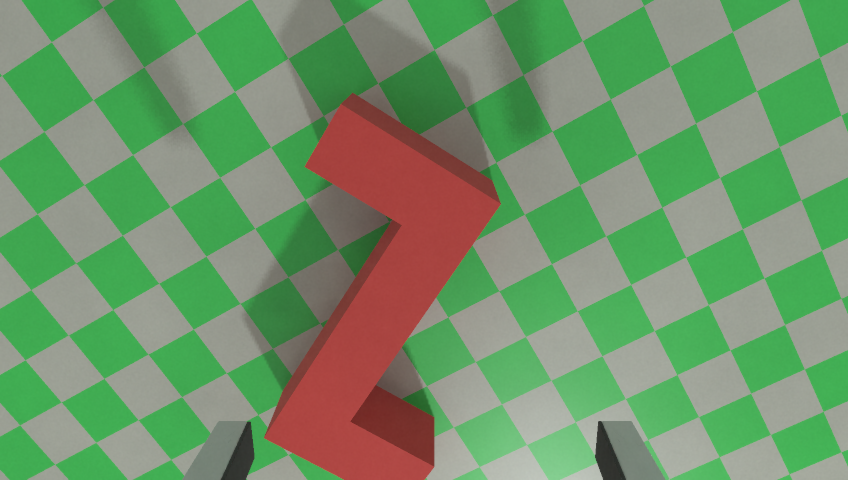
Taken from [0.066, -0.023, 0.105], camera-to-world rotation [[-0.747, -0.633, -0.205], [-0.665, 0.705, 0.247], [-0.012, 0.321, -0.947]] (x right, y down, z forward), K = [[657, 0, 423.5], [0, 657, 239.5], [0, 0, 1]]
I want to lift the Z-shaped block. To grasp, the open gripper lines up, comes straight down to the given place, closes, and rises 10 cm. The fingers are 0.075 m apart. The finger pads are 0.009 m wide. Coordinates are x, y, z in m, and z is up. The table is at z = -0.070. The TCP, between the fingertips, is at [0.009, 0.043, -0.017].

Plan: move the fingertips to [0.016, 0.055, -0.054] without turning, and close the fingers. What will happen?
It's held firmly, and lifts cleanly.
